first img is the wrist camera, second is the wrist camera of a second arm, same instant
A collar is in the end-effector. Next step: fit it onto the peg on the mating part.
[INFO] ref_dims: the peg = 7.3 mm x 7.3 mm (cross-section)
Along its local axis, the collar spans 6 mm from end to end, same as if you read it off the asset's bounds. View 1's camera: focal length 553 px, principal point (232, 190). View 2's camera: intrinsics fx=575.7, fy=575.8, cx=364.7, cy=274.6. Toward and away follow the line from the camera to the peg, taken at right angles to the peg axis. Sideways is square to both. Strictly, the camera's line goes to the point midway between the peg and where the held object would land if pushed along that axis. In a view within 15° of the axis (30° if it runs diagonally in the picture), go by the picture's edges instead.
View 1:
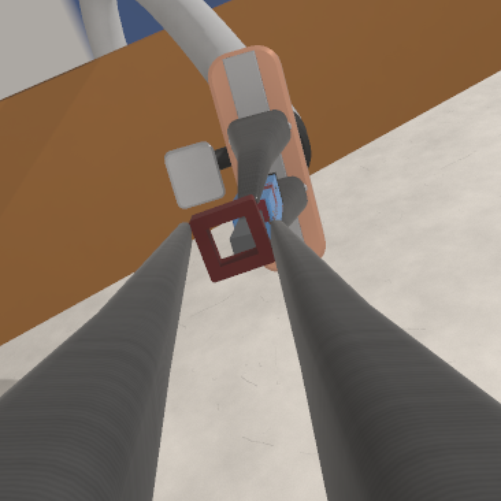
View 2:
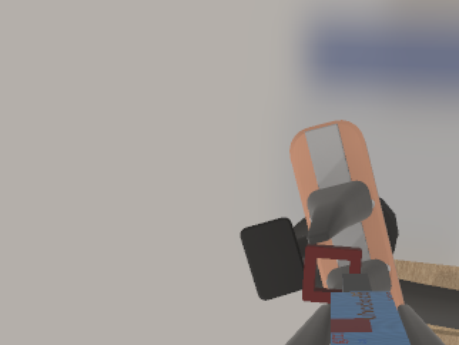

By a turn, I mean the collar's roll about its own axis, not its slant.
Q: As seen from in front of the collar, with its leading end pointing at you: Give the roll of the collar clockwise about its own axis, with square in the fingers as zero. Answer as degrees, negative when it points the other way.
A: +18.7
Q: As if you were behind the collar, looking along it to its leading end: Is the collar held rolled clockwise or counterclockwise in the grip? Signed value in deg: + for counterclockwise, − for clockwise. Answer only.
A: +18.7
